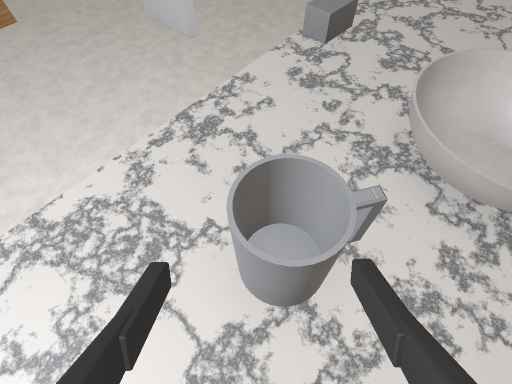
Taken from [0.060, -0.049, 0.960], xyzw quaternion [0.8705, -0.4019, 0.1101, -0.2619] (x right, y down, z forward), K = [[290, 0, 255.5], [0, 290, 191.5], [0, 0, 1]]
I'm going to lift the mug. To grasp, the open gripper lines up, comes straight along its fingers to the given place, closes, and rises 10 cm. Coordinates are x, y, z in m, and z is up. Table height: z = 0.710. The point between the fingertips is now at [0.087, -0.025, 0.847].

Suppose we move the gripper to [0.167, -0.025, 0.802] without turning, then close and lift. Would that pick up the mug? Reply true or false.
true

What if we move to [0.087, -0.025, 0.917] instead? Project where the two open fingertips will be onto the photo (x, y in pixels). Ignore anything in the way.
[75, 164] and [443, 156]

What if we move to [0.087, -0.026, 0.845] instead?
[172, 276] and [350, 273]

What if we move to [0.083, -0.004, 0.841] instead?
[135, 253] and [299, 250]

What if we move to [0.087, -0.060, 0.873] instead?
[228, 327] and [487, 323]
